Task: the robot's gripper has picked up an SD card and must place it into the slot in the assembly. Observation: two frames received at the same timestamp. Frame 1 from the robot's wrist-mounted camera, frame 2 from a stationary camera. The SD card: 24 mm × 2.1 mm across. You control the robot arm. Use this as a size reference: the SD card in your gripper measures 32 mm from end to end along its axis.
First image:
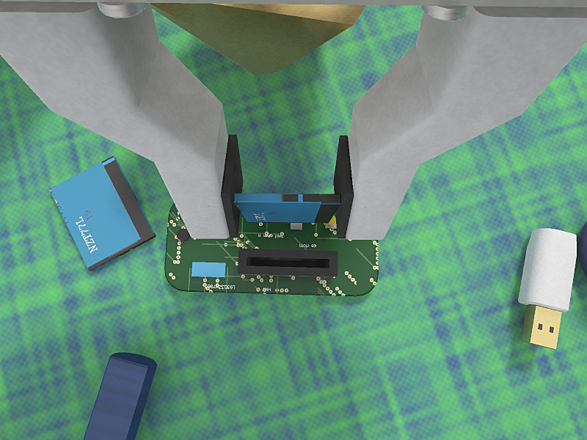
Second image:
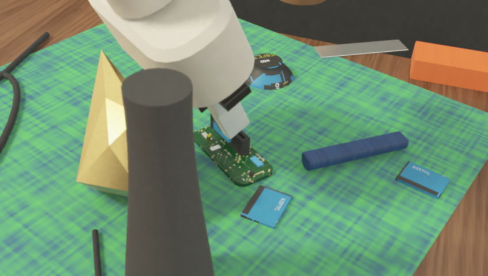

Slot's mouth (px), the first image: [288, 262]
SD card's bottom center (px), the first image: [288, 219]
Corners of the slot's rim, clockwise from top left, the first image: [246, 256], [329, 259], [329, 268], [246, 265]
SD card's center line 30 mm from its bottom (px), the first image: [287, 199]
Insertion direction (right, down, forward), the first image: [-0.01, 0.15, 0.99]
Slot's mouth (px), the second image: [235, 129]
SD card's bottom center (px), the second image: [220, 134]
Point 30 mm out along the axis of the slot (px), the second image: [236, 95]
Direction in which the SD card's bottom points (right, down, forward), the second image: [-0.04, 0.79, 0.61]
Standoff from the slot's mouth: 0.1 mm
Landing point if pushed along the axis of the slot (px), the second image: [220, 135]
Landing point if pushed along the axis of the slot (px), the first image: [288, 219]
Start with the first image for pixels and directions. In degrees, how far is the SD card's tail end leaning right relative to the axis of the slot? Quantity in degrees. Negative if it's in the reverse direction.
0
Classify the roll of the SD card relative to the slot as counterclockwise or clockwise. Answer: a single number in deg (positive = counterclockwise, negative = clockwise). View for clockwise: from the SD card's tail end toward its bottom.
1
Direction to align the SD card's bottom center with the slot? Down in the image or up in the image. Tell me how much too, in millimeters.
Down, 12.8 mm
